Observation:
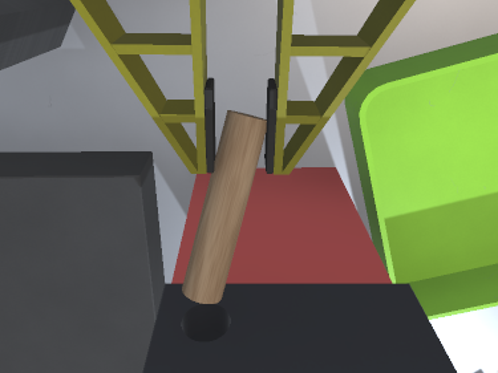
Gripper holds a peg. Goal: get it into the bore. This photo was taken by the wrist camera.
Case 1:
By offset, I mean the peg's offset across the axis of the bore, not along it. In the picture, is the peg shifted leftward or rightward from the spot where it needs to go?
It's shifted leftward.

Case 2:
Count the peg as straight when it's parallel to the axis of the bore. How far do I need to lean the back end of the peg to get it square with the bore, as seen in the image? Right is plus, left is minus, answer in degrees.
-16°

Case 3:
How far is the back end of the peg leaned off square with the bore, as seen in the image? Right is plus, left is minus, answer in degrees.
16°

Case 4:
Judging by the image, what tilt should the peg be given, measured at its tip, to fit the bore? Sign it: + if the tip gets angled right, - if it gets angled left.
16°

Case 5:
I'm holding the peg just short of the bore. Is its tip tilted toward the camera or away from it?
Toward the camera.
